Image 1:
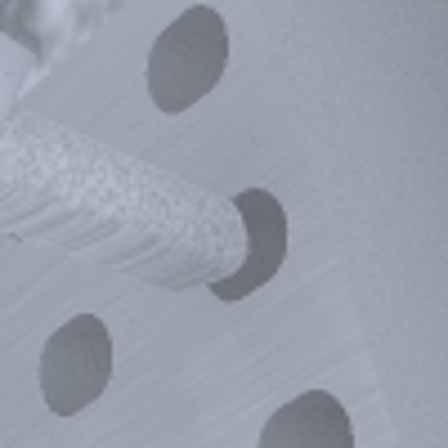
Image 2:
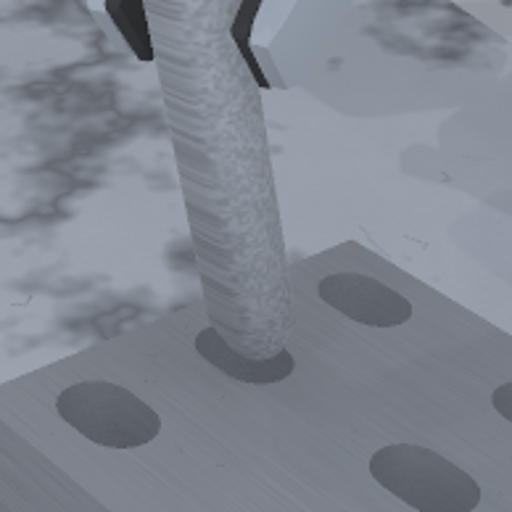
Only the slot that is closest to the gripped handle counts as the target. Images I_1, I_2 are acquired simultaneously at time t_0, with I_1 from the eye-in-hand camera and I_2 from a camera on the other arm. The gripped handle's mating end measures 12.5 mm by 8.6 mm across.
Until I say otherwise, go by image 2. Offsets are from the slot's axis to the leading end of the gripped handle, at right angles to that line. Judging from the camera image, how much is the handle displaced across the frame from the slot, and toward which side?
1.4 mm toward the right
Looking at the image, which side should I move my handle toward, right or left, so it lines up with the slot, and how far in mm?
Left, 1.4 mm
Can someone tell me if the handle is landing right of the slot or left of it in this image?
It's landing right of it.
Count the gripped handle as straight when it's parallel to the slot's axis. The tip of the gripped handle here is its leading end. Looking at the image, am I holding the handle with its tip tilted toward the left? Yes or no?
No
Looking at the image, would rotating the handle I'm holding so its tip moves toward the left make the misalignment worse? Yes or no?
No
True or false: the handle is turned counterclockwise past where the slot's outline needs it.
False
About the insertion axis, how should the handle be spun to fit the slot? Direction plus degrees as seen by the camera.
CCW 6°
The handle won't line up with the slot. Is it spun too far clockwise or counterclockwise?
It's spun 6° too far clockwise.
